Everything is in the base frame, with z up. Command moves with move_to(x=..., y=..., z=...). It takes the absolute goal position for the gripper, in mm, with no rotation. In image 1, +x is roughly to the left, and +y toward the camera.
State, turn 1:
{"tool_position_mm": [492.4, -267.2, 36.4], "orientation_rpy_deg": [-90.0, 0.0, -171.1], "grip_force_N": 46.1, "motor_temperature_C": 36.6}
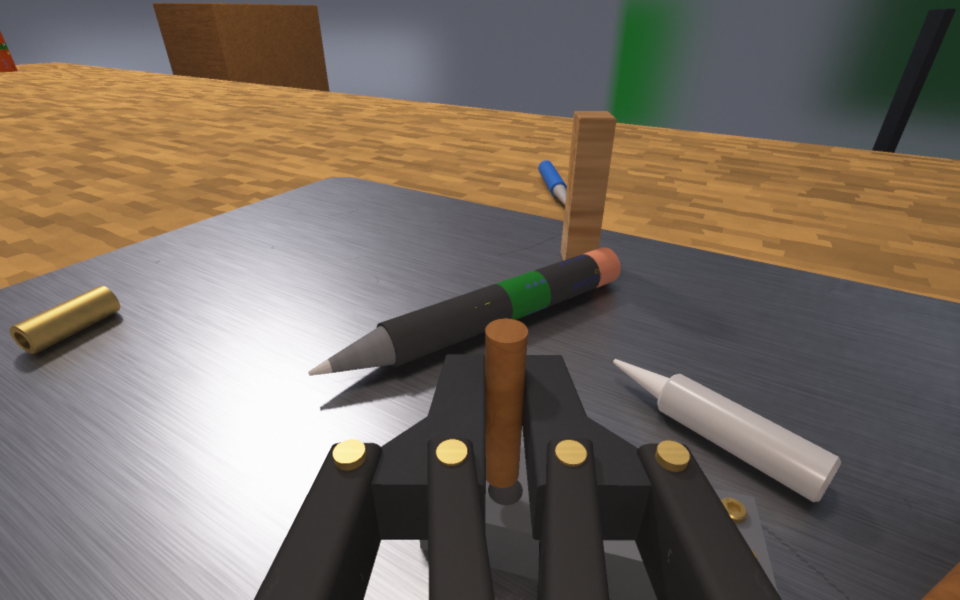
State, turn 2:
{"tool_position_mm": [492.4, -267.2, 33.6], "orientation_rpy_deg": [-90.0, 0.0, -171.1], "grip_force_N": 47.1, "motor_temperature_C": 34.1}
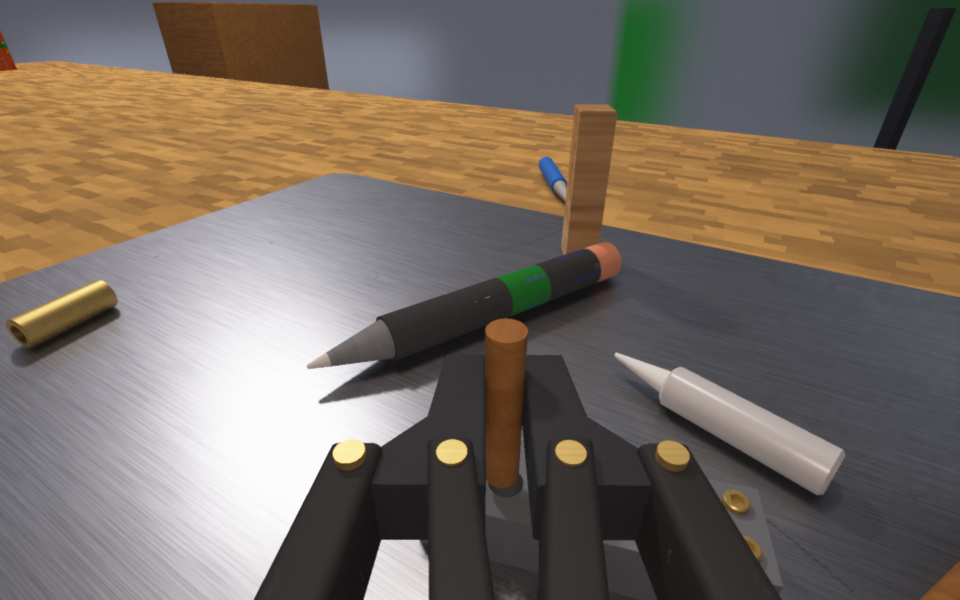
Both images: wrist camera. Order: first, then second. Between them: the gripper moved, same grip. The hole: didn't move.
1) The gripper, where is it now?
[492.4, -267.2, 33.6]
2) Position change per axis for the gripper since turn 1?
[0.0, 0.0, -2.8]
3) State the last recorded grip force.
47.1 N
